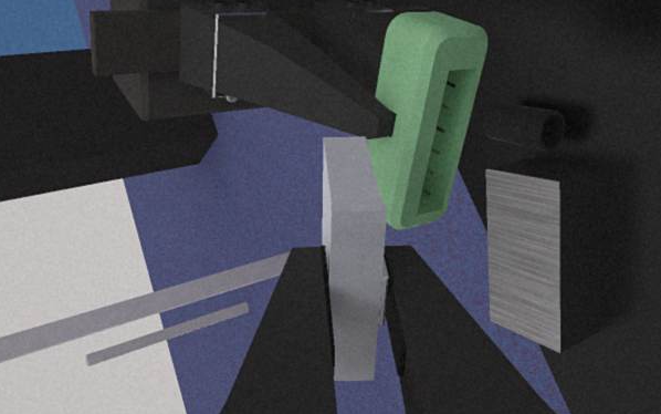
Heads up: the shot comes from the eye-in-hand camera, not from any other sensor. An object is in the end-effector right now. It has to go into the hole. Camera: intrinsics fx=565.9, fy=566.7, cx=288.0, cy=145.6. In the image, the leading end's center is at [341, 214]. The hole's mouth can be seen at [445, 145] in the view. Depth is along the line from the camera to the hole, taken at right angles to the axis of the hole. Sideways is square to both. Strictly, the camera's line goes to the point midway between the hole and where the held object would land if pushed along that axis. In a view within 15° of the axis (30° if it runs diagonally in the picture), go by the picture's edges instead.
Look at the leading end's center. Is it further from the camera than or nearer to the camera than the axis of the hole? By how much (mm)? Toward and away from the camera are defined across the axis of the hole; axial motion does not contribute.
Nearer, 21.4 mm
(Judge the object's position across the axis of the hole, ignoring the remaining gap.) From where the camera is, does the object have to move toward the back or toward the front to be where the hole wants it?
back
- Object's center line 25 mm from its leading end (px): [353, 295]
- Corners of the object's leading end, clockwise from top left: [323, 136], [365, 135], [357, 281], [321, 282]
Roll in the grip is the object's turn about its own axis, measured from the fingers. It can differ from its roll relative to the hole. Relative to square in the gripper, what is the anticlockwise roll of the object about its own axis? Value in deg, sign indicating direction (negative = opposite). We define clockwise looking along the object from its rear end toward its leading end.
0
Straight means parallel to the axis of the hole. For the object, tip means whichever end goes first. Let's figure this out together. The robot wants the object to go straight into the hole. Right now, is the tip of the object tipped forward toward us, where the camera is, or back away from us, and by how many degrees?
Back away from us, 21 degrees.
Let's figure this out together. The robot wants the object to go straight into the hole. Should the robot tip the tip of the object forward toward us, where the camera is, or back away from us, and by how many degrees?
Forward toward us, 21 degrees.
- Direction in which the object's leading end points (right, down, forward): [0.00, -0.48, 0.88]
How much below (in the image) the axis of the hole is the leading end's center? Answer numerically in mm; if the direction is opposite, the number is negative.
27.5
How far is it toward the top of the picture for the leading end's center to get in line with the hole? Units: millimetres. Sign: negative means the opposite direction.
27.5
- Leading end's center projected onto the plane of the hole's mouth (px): [326, 200]
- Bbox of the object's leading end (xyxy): [321, 135, 365, 282]
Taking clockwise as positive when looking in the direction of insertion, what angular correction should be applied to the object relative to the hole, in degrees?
7°
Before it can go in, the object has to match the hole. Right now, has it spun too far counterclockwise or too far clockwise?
counterclockwise
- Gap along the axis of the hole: 6.5 mm
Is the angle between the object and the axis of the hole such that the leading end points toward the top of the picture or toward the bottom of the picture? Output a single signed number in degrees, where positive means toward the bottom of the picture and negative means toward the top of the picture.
-19
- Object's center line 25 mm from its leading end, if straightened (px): [414, 283]
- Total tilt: 28°
